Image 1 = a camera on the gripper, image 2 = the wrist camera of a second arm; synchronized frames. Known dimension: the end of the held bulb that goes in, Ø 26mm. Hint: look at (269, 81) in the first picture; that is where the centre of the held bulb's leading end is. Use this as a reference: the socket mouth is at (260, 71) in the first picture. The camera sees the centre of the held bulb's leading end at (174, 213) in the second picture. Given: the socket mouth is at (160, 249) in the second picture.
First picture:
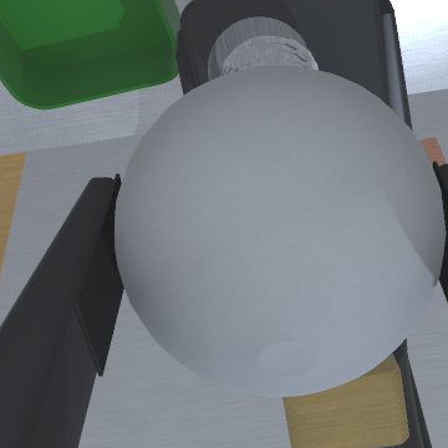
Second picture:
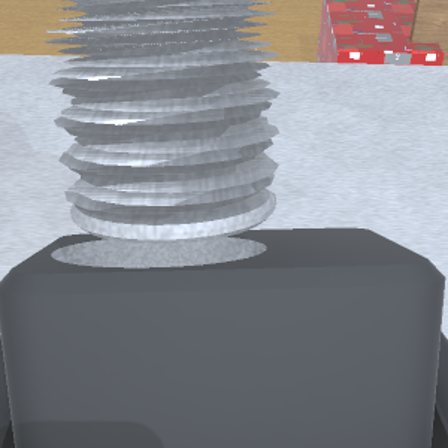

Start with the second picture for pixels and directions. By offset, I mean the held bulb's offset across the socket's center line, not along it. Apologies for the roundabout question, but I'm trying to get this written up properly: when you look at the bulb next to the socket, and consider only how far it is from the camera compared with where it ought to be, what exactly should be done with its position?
Move it farther from the camera
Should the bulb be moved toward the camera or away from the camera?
away from the camera
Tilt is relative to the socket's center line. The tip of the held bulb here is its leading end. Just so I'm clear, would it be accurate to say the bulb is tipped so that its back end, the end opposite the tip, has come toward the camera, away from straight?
Yes
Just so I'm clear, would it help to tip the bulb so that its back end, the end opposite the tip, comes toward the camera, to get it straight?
No
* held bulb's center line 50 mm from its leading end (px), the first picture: (276, 200)
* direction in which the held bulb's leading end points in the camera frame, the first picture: [-0.03, -0.62, 0.79]
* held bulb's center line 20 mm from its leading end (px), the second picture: (162, 32)
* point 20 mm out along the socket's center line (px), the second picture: (152, 80)
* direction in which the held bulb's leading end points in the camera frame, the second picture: [0.03, 0.88, 0.48]
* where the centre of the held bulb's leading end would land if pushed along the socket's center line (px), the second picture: (175, 250)
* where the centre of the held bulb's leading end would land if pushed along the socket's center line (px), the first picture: (269, 77)
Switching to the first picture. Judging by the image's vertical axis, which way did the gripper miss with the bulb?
Down
